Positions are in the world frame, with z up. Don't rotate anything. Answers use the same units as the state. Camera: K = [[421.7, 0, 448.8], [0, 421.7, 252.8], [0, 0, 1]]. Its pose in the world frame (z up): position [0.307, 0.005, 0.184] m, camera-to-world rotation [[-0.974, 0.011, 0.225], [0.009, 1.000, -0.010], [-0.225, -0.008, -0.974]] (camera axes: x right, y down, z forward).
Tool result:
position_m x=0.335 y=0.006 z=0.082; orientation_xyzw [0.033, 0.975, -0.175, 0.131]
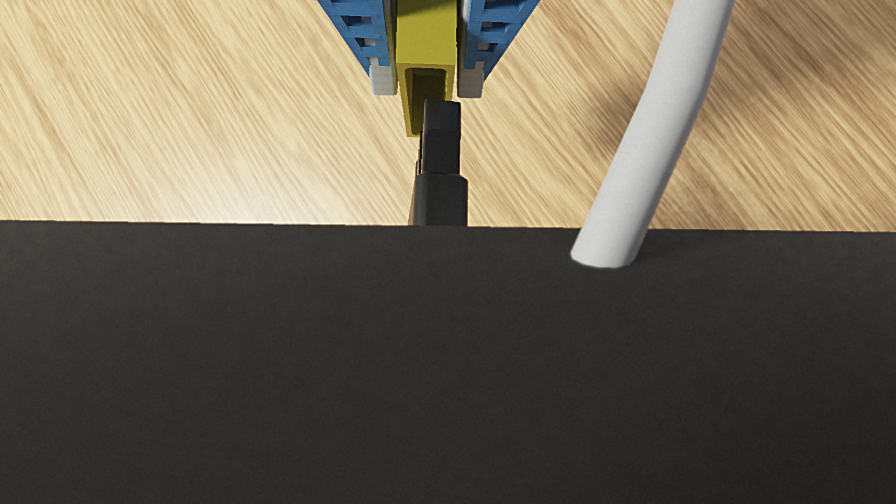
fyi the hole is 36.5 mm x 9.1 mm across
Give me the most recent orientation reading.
[0.033, 0.975, -0.175, 0.131]
